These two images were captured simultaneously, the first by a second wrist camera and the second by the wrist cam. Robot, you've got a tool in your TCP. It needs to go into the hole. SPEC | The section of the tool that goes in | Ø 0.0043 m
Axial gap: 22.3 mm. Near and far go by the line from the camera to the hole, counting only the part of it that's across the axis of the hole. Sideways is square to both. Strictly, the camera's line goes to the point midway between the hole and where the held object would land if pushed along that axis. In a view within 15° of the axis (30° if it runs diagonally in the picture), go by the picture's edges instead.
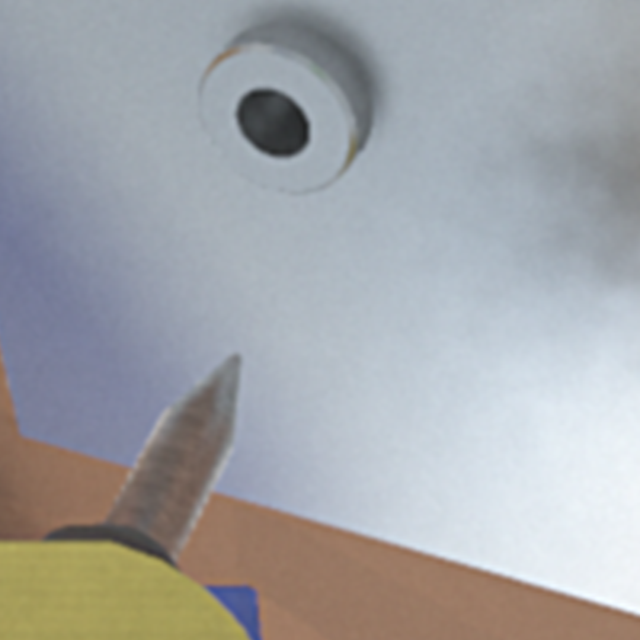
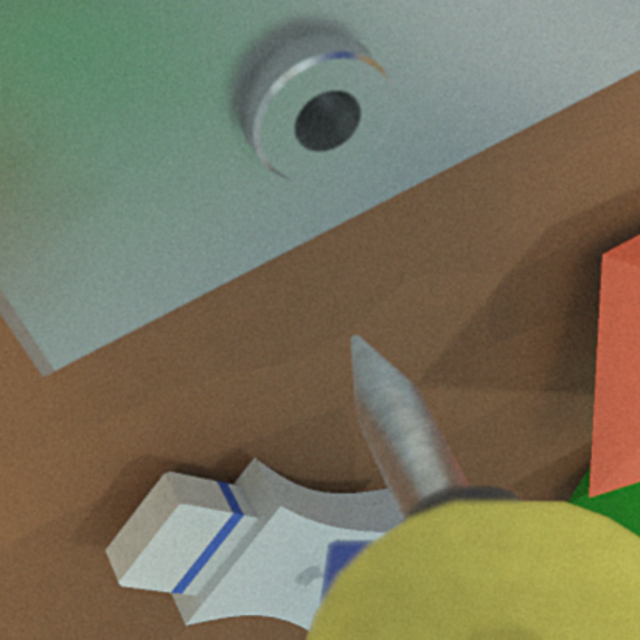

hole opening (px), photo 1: (272, 123)
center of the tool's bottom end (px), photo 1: (236, 356)
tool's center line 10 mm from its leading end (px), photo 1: (173, 477)
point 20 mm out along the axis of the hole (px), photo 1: (135, 292)
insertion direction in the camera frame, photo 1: [0.50, -0.56, 0.66]
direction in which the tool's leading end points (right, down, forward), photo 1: [0.41, -0.61, 0.68]
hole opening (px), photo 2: (328, 121)
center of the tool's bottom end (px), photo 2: (355, 339)
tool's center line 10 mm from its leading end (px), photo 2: (408, 445)
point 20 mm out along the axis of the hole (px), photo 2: (445, 275)
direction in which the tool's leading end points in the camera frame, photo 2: [-0.41, -0.61, 0.68]
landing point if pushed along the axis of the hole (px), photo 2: (233, 155)
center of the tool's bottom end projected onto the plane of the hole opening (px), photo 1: (380, 154)
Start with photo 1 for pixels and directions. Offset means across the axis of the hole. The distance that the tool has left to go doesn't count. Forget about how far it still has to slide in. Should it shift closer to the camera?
No
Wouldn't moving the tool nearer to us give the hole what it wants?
No
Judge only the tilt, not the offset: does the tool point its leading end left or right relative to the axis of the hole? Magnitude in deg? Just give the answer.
left, 6°
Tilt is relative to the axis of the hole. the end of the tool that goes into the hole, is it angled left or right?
left
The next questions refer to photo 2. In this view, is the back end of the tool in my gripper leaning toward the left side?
Yes
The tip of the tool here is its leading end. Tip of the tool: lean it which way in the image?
Left
